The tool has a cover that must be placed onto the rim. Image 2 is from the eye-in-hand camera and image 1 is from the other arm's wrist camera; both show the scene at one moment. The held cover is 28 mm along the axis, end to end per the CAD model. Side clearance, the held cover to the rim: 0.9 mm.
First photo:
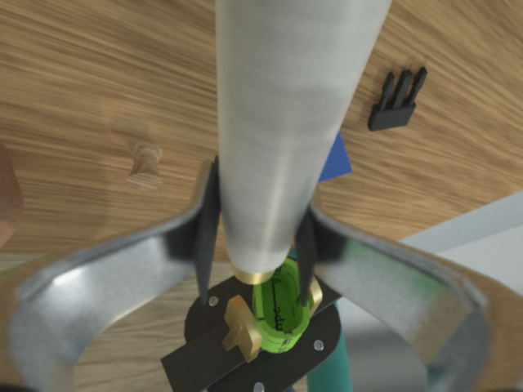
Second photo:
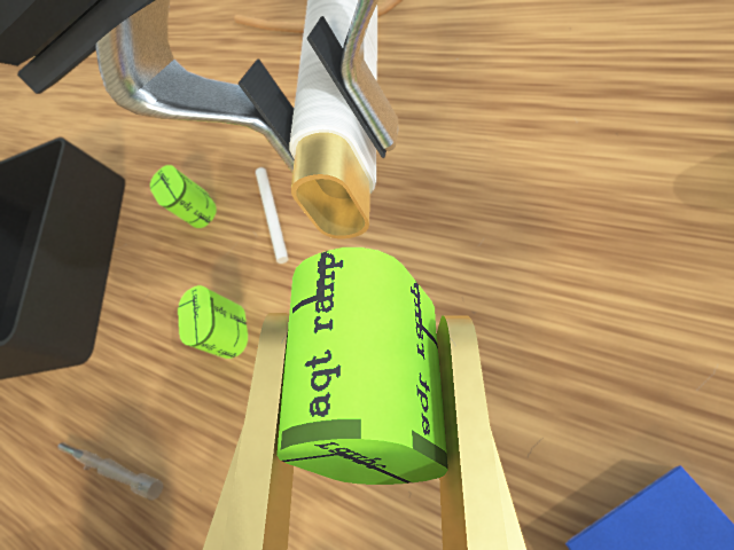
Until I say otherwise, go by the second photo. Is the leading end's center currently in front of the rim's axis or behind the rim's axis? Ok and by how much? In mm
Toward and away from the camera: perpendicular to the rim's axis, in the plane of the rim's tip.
in front, 12 mm
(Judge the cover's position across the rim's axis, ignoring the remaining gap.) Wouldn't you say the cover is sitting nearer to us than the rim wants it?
Yes
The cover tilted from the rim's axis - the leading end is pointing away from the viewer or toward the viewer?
away
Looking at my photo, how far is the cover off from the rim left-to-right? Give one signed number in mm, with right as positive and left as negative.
+7 mm
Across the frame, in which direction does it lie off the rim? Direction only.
right
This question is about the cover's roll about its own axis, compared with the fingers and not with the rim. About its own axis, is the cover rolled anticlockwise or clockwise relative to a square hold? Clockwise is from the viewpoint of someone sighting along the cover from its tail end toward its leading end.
anticlockwise
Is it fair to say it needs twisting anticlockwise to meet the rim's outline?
No
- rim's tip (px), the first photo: [249, 244]
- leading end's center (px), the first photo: [281, 294]
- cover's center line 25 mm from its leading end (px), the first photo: [275, 313]
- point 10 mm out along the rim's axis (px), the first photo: [247, 258]
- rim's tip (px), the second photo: [331, 209]
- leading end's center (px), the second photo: [367, 295]
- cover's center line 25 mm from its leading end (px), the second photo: [368, 446]
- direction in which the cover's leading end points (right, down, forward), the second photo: [0.00, -0.84, 0.54]
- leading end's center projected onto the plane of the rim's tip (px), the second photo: [369, 172]
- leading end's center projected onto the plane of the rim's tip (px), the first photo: [295, 266]
